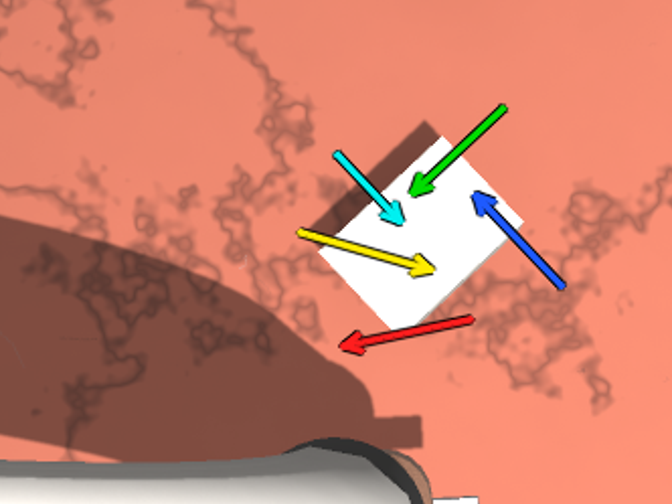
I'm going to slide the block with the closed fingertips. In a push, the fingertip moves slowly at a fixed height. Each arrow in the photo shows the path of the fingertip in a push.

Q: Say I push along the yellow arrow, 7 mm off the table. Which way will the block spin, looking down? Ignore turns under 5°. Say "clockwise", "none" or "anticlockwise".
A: anticlockwise
